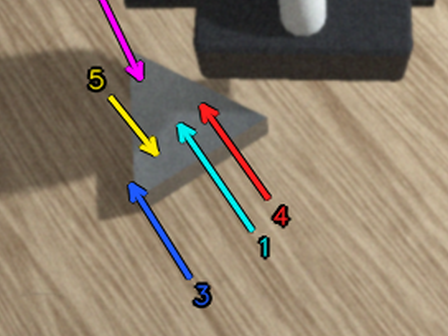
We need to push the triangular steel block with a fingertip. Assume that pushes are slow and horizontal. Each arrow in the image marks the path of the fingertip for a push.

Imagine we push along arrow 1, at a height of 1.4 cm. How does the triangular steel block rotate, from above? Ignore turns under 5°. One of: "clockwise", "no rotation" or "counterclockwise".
no rotation
